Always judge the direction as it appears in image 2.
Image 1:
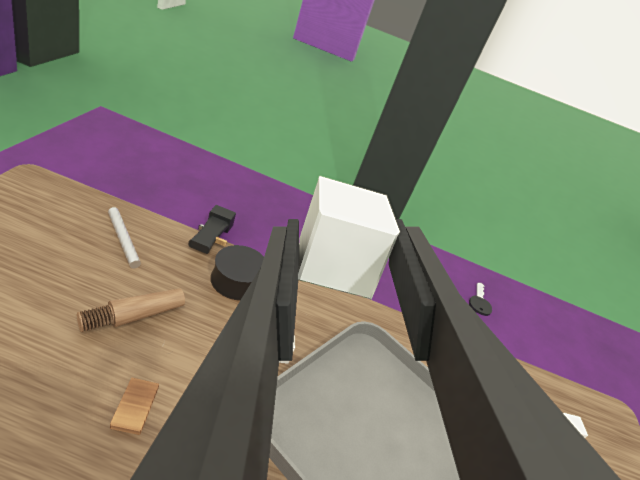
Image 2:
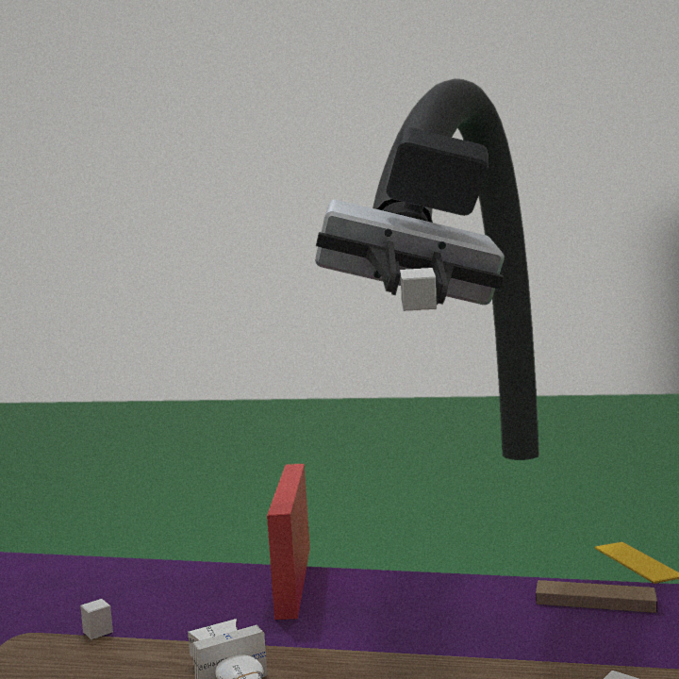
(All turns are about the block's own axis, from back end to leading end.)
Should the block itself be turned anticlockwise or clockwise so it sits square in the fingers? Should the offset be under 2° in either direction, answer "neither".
clockwise
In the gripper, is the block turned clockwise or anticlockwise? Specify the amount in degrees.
17° anticlockwise
